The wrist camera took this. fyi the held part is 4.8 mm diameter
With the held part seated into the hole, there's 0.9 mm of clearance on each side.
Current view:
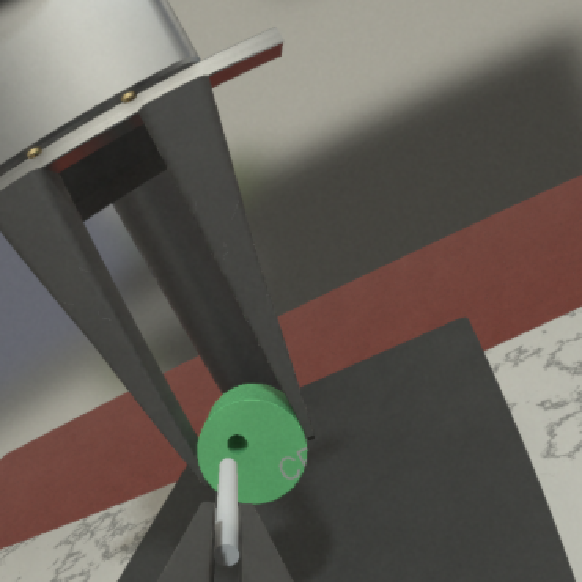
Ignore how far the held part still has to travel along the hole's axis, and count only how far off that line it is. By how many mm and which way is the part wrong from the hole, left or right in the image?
1.2 mm left

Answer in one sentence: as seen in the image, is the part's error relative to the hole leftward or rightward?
Its error is leftward.

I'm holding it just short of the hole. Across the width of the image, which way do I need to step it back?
To the right.

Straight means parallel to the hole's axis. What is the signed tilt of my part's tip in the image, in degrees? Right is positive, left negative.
-4°
